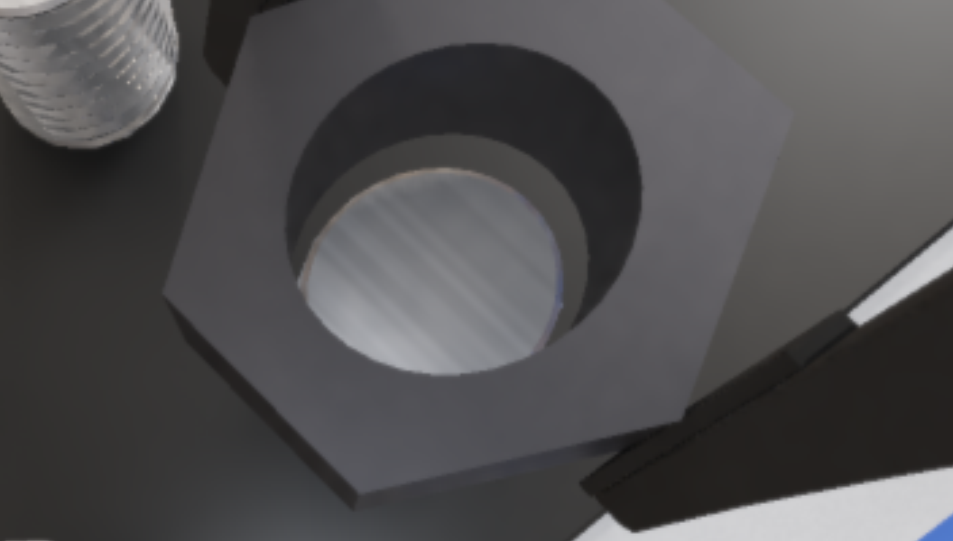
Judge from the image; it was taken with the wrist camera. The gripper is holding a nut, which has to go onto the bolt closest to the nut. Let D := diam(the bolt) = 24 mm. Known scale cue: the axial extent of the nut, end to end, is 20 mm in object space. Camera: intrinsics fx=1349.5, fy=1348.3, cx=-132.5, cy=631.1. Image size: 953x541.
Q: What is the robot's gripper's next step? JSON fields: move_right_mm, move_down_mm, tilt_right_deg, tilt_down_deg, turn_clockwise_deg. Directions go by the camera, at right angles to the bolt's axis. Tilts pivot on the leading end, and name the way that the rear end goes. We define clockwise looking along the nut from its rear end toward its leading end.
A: {"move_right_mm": 0.0, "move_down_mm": 0.0, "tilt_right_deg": 0, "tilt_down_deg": 0, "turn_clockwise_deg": 0}

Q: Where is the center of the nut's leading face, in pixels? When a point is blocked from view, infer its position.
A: [434, 273]

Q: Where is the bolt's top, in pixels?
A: [428, 289]

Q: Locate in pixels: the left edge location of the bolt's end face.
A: [306, 297]

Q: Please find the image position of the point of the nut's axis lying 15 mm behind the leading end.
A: [450, 228]

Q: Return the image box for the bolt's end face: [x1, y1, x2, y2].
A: [307, 173, 556, 404]

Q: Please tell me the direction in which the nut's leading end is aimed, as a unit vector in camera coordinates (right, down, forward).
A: [0.32, -0.02, 0.95]

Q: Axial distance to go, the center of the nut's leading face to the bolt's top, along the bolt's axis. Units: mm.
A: Unclear when looking along the axis: probably 0 to 9 mm. A side view would help.

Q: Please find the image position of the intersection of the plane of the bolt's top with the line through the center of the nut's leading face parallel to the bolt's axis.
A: [428, 289]

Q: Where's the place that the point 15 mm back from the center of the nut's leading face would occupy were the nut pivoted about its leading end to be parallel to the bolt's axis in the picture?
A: [450, 228]

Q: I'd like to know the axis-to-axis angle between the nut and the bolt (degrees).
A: 0
